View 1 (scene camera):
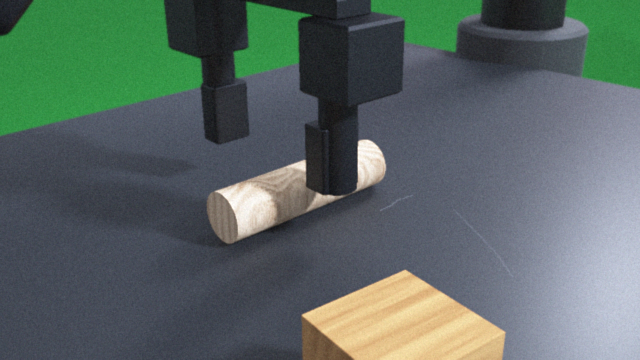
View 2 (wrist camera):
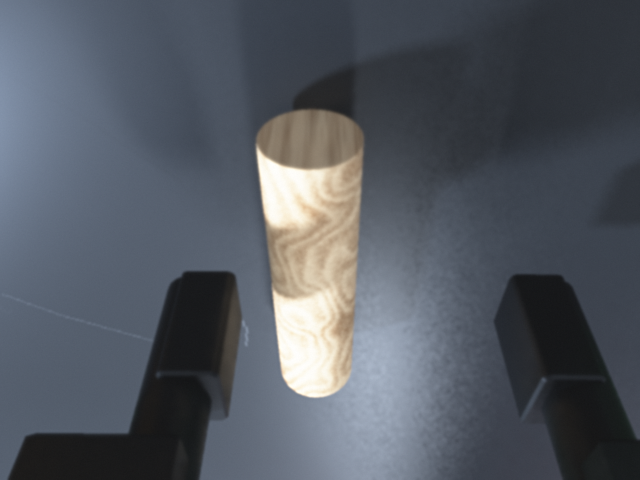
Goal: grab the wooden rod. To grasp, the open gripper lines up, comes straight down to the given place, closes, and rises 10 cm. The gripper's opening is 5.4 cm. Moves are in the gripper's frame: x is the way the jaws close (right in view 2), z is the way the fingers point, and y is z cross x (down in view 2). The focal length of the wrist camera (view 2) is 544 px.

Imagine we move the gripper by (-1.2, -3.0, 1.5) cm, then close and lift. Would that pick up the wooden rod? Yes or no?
Yes

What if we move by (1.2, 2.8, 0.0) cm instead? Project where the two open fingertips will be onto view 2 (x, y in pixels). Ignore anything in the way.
(301, 371) and (523, 373)

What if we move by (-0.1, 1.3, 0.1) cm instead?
(241, 327) and (481, 330)

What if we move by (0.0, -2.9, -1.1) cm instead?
(212, 227) and (561, 230)

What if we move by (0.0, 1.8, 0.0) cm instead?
(247, 346) and (482, 349)

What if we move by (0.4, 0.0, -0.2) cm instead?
(259, 304) and (523, 307)
